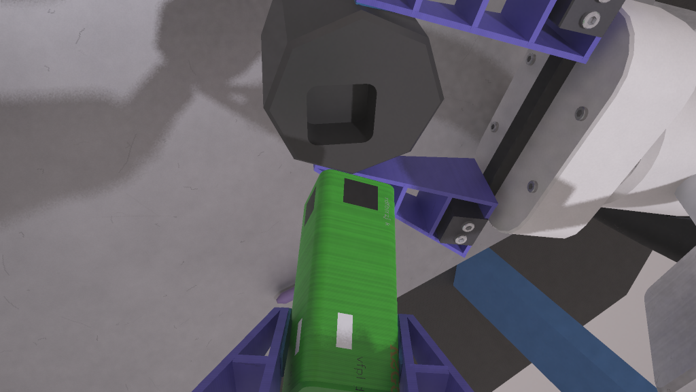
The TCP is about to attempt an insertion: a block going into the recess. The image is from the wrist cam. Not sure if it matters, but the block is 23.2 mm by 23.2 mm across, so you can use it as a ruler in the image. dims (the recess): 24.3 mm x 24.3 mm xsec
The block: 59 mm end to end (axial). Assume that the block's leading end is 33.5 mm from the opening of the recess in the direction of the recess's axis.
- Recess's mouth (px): (341, 115)
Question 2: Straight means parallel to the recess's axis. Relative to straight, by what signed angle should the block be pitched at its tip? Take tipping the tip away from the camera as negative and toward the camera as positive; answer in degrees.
-9°
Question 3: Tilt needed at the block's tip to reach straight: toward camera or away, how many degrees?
Away, 9°
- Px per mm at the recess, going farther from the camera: 2.4
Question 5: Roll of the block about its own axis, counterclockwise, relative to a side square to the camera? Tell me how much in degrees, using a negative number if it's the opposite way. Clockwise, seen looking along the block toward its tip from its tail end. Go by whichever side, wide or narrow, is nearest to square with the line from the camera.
-18
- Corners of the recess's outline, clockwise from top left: (306, 86), (377, 83), (372, 142), (307, 146)
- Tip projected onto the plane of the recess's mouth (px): (333, 135)
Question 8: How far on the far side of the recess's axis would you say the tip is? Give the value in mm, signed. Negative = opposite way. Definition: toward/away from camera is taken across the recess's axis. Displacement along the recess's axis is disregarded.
7.1
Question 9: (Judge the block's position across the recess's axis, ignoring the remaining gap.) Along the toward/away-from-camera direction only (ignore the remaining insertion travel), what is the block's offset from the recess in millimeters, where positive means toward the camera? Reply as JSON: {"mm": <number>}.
{"mm": -7.1}
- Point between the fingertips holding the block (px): (343, 320)
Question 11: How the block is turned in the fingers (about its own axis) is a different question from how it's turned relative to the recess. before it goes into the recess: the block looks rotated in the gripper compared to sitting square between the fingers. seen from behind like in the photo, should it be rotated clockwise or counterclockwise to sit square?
counterclockwise
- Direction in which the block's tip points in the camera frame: [0.04, -0.80, 0.60]
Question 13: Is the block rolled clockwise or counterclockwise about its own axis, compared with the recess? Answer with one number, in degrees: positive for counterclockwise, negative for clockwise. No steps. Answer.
-17
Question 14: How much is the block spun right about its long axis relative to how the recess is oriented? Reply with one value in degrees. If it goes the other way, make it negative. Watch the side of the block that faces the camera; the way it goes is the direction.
17
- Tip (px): (347, 196)
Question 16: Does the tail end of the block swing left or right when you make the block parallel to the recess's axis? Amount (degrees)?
13 deg right
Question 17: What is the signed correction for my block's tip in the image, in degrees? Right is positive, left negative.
-13°
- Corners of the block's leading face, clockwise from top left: (325, 167), (393, 185), (367, 221), (305, 207)
